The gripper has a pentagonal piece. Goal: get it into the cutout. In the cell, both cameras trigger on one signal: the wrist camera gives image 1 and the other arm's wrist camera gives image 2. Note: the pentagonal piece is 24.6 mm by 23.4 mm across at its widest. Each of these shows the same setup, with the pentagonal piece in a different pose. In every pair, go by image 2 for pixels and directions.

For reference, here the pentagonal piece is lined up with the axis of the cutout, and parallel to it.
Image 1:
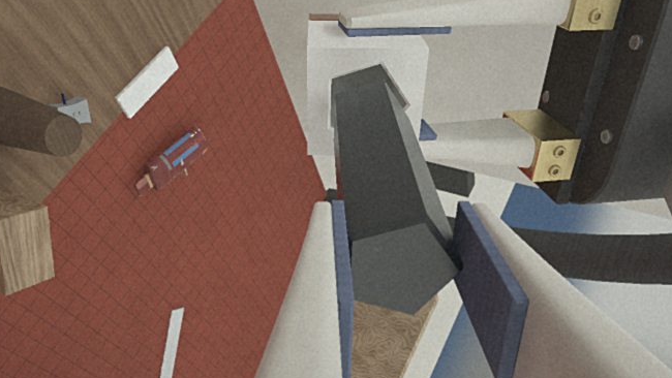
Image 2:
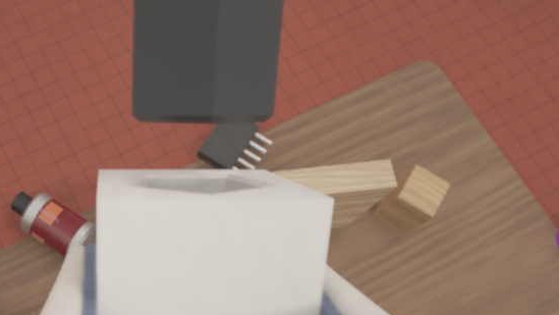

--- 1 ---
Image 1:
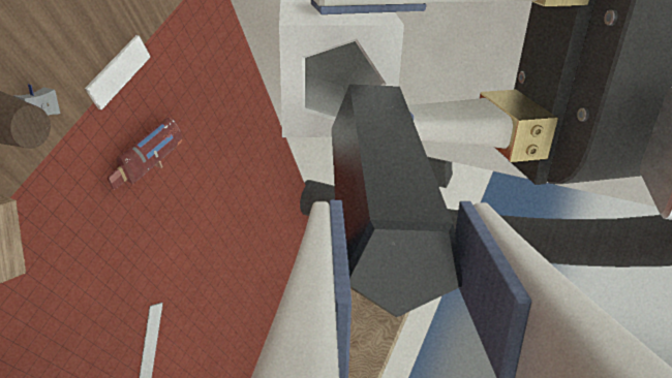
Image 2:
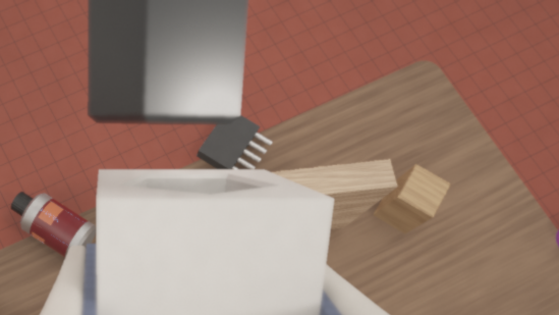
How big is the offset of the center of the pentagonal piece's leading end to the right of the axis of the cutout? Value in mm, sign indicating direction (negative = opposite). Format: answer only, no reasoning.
-6
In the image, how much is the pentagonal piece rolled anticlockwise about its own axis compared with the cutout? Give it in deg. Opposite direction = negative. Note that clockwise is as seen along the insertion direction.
-20
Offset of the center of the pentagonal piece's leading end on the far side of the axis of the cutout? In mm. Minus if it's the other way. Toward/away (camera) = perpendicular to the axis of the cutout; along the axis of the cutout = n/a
-10

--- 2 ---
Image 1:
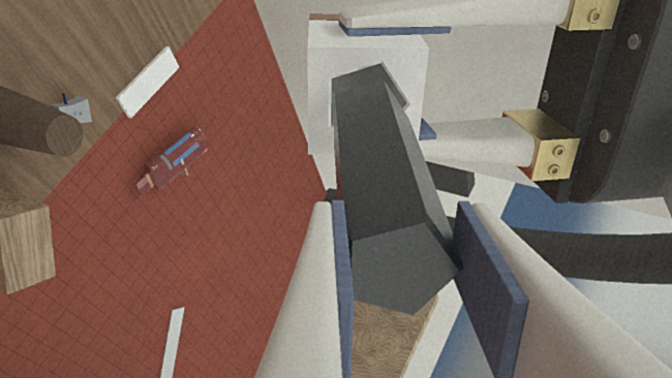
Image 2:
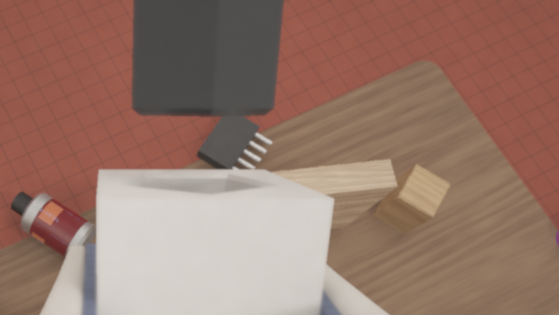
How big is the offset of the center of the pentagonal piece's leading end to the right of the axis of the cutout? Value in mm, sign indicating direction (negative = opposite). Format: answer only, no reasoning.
0
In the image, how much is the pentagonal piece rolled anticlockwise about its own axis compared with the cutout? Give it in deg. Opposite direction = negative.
0
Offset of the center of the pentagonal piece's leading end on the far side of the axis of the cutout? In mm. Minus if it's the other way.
0

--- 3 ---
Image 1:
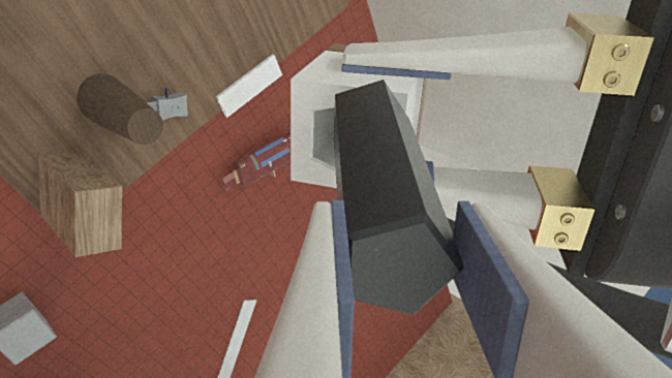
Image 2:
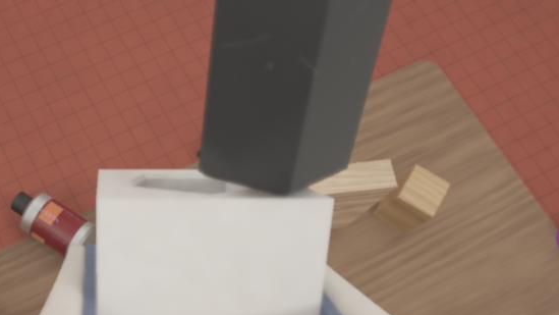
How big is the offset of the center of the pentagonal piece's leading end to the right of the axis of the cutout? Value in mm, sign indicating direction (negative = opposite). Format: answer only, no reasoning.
12
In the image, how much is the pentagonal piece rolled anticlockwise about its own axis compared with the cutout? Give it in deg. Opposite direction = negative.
1
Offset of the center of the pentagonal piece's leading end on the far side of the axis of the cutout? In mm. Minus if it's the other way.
-5

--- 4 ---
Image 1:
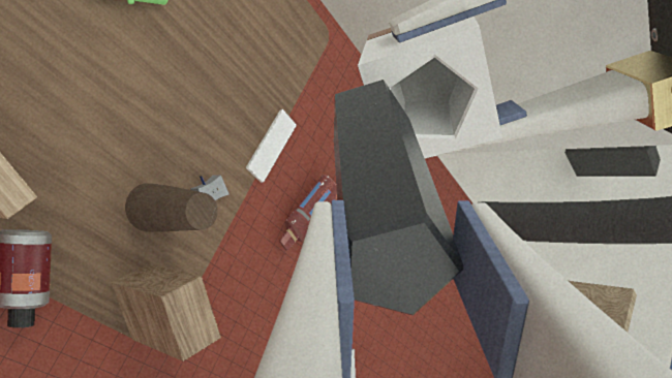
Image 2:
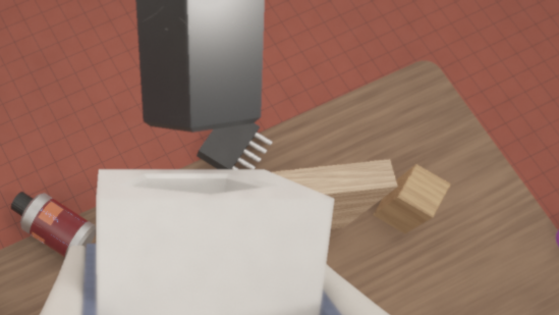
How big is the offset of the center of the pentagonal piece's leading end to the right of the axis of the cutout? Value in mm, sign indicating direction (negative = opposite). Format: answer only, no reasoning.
1
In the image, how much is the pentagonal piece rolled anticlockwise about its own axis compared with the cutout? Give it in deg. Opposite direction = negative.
-20
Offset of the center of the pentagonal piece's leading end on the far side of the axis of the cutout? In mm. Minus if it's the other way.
20

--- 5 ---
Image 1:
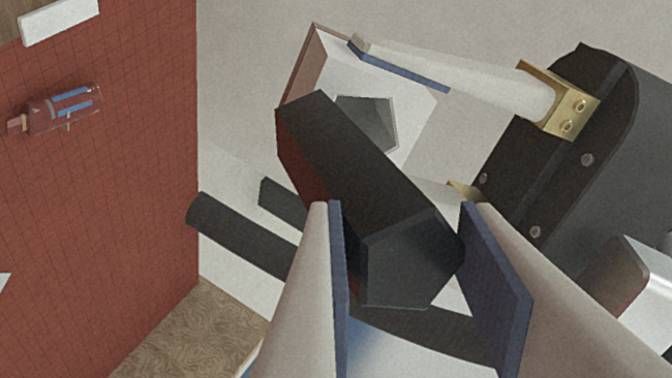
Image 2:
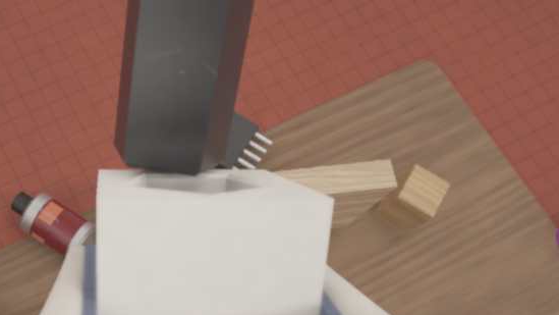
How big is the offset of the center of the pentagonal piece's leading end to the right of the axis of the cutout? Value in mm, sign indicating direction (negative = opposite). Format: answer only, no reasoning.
-6
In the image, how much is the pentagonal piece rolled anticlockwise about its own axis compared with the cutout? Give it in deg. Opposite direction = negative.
25
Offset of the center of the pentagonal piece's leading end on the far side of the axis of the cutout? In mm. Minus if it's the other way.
16
